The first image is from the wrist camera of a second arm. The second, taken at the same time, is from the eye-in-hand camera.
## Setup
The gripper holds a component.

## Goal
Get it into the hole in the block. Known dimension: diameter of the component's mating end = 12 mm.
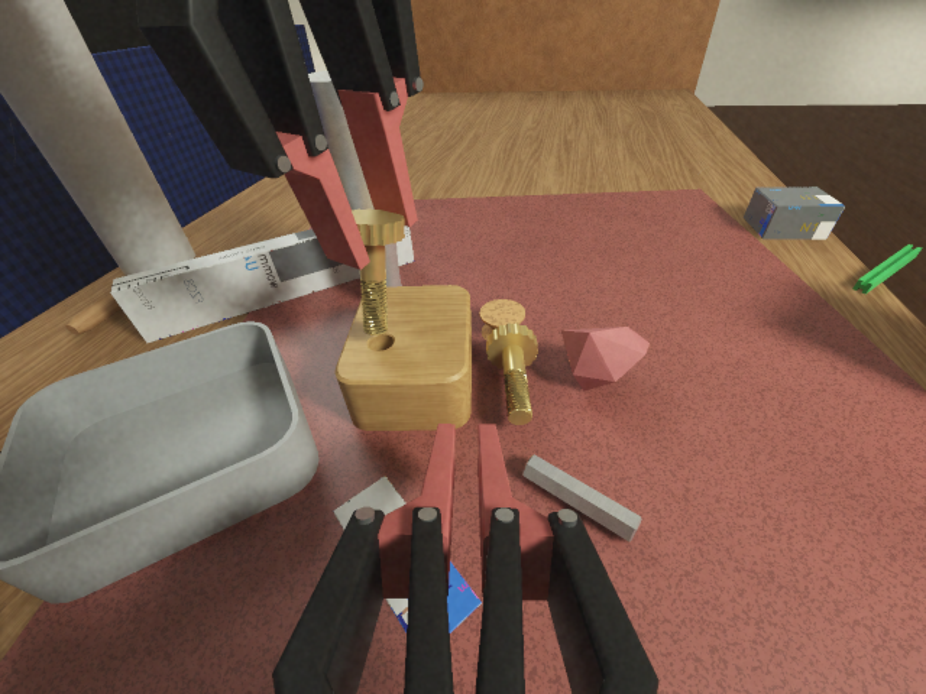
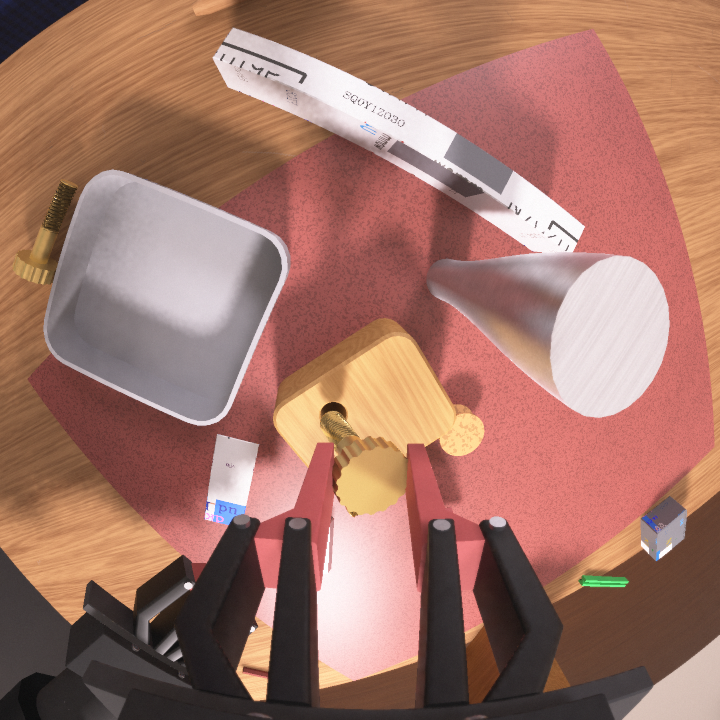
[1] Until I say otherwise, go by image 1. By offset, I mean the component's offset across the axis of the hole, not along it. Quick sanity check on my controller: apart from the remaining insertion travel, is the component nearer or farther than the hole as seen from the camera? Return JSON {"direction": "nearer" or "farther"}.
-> {"direction": "nearer"}

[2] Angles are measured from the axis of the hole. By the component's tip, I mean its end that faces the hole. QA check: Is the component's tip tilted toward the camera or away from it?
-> The tip is tilted 8.6° toward the camera.

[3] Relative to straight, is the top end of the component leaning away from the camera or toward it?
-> It leans 8.6 degrees away from the camera.
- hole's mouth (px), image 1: [380, 341]
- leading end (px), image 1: [375, 330]
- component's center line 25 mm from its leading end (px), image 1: [373, 282]
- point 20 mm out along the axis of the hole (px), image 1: [373, 309]
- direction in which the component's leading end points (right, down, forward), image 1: [-0.06, 0.86, 0.50]
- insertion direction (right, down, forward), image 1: [0.05, 0.75, 0.66]
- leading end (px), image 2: [331, 422]
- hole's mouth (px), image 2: [333, 414]
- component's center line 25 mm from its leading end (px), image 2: [348, 445]
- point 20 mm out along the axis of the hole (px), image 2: [336, 433]
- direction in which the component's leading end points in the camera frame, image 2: [-0.35, -0.28, 0.89]
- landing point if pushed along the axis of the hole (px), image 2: [330, 414]
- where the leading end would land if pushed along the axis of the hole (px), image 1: [378, 343]
